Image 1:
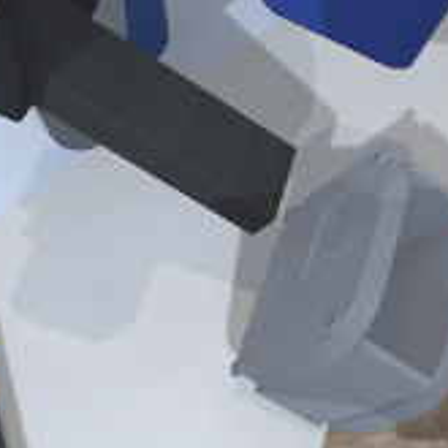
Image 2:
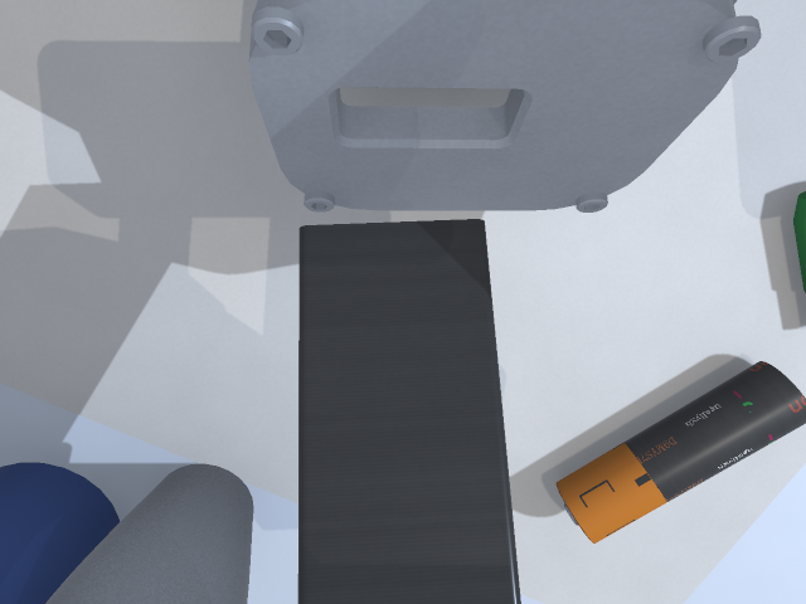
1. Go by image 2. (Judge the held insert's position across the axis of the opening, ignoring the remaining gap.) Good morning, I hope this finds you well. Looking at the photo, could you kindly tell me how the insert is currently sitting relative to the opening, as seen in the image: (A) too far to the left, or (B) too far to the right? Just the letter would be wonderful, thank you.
A
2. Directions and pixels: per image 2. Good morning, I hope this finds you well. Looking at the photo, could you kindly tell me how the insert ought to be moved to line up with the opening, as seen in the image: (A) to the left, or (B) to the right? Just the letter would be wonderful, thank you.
B
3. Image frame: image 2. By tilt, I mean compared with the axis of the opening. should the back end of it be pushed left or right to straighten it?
left
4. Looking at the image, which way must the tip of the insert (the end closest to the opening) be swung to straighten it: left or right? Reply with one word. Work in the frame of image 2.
right
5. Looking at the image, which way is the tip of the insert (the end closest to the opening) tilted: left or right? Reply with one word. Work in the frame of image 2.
left
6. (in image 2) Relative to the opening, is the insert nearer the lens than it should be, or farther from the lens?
Farther
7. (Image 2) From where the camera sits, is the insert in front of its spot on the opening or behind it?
behind
